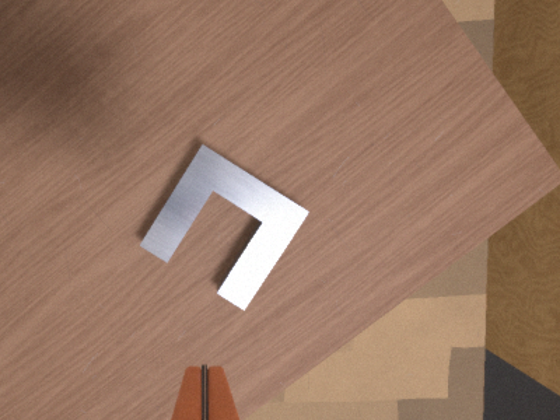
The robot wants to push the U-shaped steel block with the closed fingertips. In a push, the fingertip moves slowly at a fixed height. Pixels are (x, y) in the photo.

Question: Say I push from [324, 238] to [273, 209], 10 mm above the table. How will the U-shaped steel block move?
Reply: It slides, and turns counterclockwise by about 15° (seen from above).
